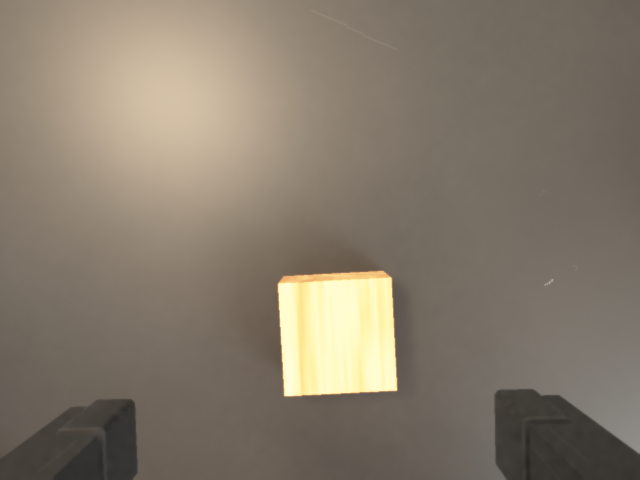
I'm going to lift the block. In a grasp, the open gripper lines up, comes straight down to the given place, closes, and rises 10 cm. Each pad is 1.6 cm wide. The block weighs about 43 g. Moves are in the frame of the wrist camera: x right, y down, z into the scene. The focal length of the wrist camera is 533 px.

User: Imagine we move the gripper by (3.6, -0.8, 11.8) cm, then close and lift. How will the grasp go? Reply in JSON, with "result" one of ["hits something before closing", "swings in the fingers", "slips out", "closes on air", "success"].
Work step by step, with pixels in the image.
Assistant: Open fingertips: (304, 323) and (488, 318)
Their height above the table: 1.4 cm
Way in: a finger hits the block at (300, 311).
Answer: {"result": "hits something before closing"}
